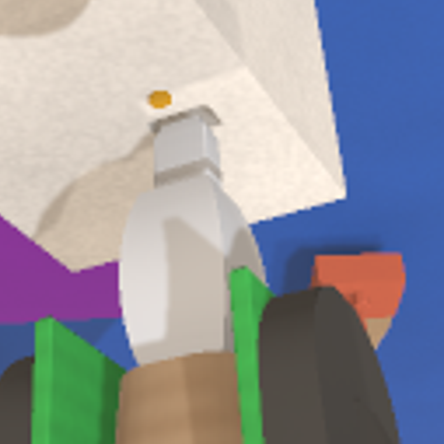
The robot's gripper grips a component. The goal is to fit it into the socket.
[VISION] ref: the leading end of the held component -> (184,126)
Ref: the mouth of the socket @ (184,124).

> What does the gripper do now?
It's lined up and straight, so guide it straight in.
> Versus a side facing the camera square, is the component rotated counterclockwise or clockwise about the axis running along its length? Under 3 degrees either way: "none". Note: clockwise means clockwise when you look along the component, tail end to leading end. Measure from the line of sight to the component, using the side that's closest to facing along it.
counterclockwise
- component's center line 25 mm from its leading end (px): (202,408)
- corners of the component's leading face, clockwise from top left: (161,126), (198,114), (208,126), (171,137)
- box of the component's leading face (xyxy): [161, 114, 208, 137]
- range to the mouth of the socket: 9.7 cm
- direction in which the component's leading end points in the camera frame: [0.00, -0.77, 0.63]
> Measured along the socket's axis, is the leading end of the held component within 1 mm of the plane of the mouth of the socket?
yes
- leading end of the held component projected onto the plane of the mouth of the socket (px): (184,124)
